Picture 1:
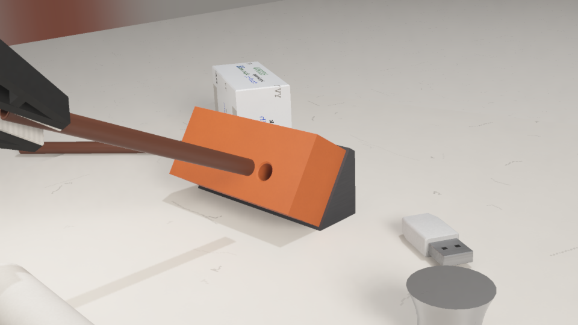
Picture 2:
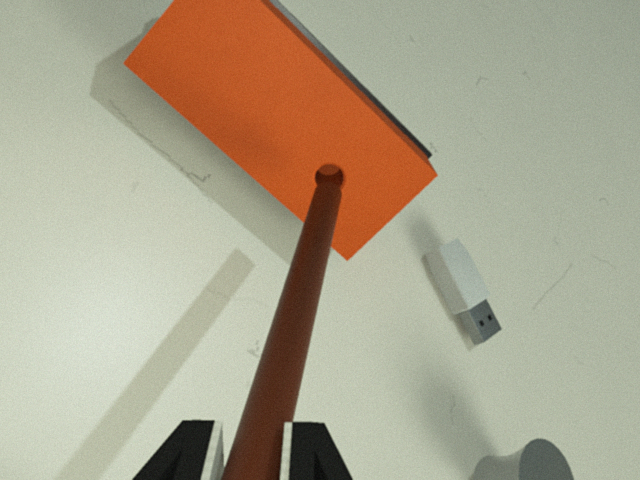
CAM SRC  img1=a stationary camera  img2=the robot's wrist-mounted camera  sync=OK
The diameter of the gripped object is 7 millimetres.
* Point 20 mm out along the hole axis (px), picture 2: [330, 203]
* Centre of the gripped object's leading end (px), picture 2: [327, 194]
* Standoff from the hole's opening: 10.0 mm
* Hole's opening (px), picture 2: [329, 178]
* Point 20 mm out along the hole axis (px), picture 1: [232, 157]

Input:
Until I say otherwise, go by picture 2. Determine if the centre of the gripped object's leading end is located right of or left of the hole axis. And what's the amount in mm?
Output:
0.5 mm left
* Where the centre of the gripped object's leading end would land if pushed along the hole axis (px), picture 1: [264, 174]

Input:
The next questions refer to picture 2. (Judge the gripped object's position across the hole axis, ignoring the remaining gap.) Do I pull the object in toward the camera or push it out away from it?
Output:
Pull it in toward the camera, 1.1 mm.

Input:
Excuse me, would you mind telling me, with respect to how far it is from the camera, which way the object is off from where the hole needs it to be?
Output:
Too far from the camera
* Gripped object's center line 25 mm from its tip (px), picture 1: [201, 156]
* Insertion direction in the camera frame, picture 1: [0.60, 0.29, 0.74]
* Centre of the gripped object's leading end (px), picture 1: [248, 167]

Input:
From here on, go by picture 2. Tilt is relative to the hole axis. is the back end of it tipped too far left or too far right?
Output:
left

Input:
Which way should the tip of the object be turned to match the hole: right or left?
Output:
Left
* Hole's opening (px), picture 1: [264, 171]

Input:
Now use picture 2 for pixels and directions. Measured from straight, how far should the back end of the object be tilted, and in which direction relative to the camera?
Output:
3.9°, toward the camera
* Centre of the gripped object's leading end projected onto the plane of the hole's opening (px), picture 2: [327, 182]
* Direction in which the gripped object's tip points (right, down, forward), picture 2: [0.11, -0.45, 0.89]
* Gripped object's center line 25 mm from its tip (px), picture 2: [316, 238]
